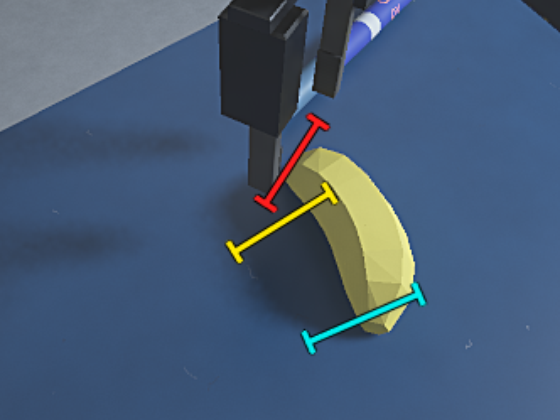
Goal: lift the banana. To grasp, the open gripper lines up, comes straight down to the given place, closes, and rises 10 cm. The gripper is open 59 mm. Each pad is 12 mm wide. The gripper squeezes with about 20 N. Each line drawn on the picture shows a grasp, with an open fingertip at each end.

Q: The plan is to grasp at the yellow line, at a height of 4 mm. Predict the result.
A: A finger hits the banana on the way in.
